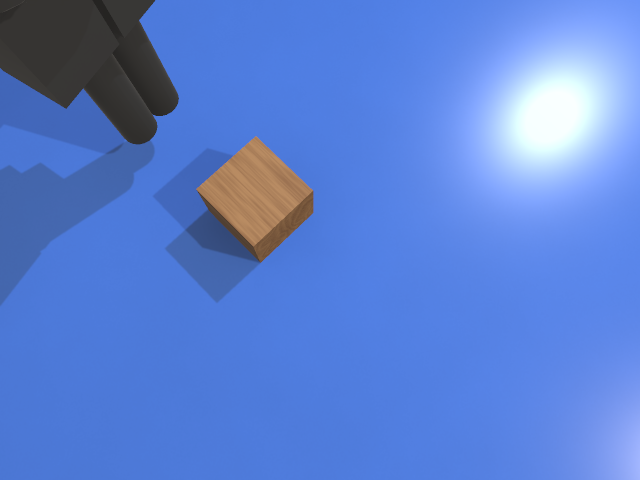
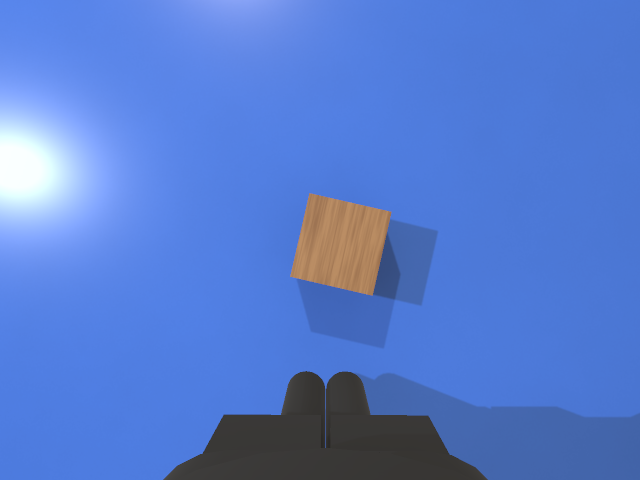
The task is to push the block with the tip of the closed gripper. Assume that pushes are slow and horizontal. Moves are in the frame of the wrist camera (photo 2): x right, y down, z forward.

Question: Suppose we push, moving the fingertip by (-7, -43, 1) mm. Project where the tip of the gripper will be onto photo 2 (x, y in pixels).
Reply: (305, 262)

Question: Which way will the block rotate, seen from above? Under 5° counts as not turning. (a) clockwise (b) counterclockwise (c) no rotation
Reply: a

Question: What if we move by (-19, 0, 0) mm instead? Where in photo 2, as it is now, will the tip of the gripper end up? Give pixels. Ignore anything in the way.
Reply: (269, 389)
